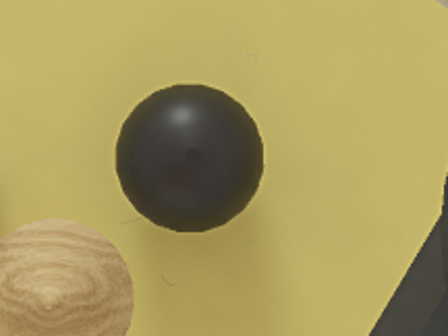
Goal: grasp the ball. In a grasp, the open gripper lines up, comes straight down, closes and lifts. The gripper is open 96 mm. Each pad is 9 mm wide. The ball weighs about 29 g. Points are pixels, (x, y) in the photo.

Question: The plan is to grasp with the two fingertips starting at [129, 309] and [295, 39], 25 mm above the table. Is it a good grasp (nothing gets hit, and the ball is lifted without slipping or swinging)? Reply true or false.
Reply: true
